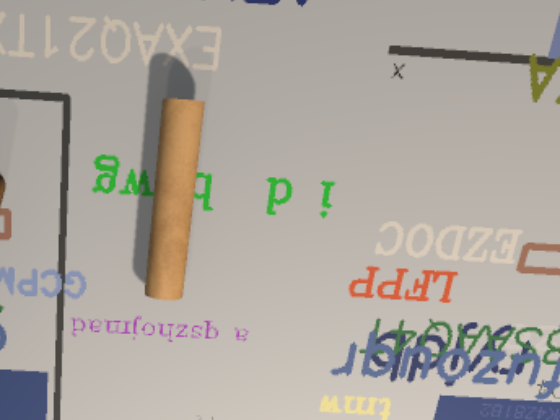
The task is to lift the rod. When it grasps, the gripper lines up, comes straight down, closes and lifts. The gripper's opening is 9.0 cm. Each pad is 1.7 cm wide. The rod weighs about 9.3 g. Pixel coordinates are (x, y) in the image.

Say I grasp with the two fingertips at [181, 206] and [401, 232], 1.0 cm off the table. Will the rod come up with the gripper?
No
